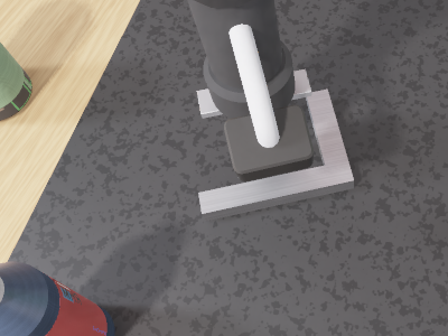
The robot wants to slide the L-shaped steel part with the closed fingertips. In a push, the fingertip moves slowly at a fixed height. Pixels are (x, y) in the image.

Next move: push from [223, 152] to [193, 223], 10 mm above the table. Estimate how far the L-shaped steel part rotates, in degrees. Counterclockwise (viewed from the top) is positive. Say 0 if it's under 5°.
8
